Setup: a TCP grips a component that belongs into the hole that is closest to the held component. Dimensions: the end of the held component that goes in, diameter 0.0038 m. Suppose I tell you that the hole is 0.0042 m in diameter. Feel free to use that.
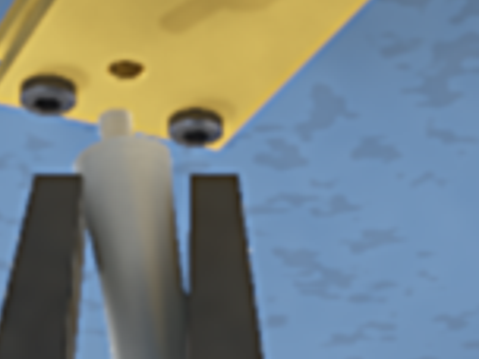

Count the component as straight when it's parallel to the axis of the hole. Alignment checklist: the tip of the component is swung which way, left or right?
left

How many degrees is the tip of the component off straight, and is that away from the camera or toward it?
4.0°, away from the camera

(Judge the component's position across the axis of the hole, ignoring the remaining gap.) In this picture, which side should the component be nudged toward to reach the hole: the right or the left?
It should be nudged toward the right.
